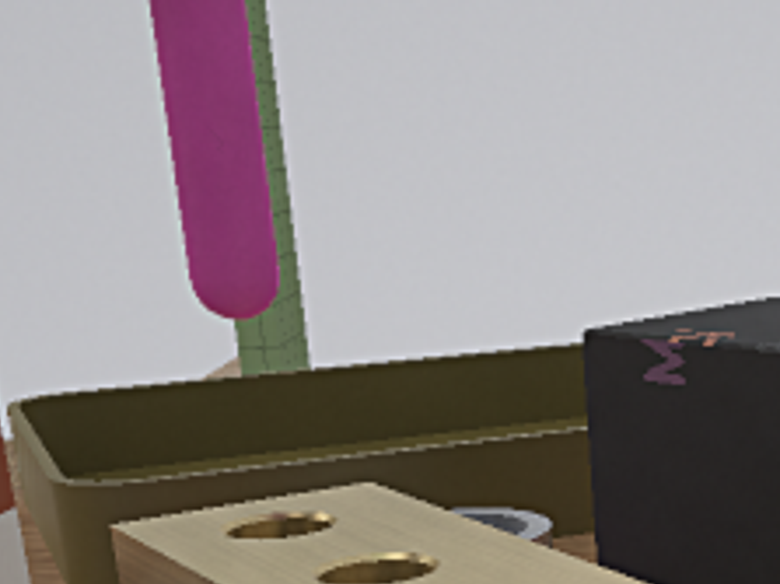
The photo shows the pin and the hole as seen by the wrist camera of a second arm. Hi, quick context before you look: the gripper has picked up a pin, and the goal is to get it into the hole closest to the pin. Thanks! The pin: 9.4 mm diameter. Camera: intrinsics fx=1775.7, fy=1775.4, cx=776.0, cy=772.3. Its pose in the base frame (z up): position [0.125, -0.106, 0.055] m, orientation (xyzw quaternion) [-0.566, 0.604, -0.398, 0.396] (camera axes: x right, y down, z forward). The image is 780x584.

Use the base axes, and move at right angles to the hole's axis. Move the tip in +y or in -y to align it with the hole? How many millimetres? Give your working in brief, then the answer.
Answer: Move right ≈ 1.1 mm, along [0.24, -0.97, 0.00]
Move away from the camera ≈ -0.5 mm, along [0.97, 0.24, 0.00]
y: 1.1 × -0.97 + -0.5 × 0.24 = -1.2 mm
Answer: -y, 1.2 mm

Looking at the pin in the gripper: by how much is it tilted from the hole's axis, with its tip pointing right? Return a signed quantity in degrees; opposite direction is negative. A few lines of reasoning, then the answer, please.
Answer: Tip at (240, 319)
30 mm back along its center line: (200, 20)
If it were straight, that would be at (200, 20)
The difference has a component of 0.0 px left
At about 10.13 px/mm, that's 0.0 / 10.13 = 0.0 mm
Its top leans asin(0.0 / 30) = 0° that way
Answer: 0

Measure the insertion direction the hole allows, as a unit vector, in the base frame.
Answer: [0.00, 0.00, -1.00]

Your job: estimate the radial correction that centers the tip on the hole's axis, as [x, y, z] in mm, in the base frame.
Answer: [-0.3, -1.2, 0.0]

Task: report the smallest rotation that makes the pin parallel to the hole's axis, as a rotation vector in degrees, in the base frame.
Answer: [0, 0, 0]
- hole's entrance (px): (278, 525)
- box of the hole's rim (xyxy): [224, 512, 331, 537]
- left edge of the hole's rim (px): (224, 529)
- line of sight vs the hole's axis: 77°
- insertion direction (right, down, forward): [0.03, 0.93, 0.37]
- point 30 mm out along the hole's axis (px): (241, 251)
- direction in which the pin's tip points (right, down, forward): [0.03, 0.93, 0.37]
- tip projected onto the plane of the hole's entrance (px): (268, 524)
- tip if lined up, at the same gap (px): (250, 319)
